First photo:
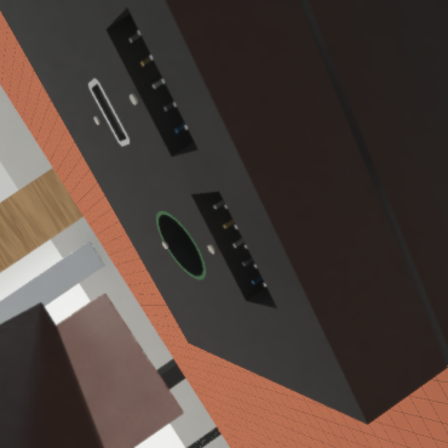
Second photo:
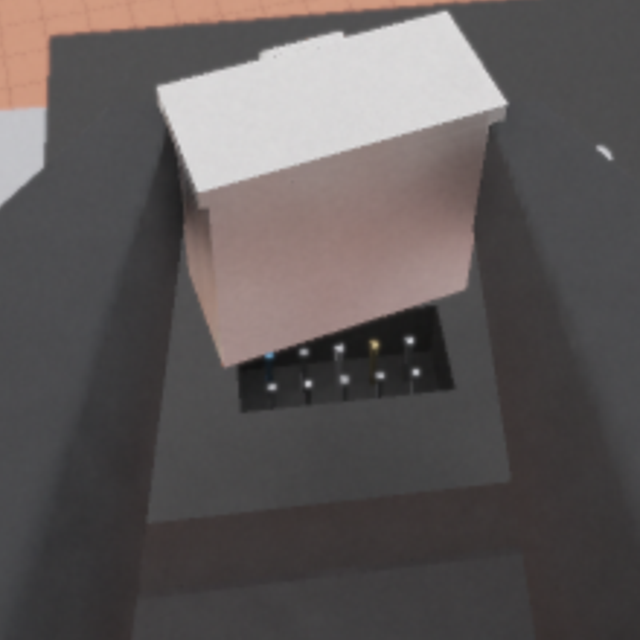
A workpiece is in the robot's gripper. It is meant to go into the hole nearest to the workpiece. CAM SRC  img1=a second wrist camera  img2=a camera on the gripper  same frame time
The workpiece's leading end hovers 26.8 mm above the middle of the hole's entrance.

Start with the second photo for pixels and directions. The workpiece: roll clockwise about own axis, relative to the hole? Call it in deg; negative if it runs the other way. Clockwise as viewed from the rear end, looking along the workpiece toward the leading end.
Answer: -14

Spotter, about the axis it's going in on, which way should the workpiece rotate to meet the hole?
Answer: Clockwise

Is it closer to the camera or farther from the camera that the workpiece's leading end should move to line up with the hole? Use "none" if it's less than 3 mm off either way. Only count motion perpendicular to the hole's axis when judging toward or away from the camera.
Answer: Farther

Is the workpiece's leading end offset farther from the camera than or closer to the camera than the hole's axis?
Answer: Closer

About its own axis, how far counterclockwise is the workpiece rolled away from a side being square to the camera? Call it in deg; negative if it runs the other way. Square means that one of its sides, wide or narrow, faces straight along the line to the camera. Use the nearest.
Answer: 22

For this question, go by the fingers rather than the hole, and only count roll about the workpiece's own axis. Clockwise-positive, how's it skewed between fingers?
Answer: -21°

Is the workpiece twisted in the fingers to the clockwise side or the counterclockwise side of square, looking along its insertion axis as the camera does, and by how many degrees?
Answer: the counterclockwise side, 21 degrees
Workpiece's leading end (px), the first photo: (138,352)
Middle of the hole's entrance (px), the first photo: (233,250)
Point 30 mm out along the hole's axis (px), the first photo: (102,340)
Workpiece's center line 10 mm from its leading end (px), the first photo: (91,385)
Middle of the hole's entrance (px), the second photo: (342,357)
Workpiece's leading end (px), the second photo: (326,282)
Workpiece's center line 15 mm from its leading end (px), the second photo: (328,184)
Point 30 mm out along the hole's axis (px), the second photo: (347,197)
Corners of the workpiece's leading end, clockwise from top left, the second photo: (189,274), (418,205), (465,290), (224,369)
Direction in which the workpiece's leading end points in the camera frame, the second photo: [-0.01, 0.68, 0.73]
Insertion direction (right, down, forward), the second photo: [0.00, 0.68, 0.73]
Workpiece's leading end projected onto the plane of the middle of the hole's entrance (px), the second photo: (324,418)
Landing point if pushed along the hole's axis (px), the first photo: (262,267)
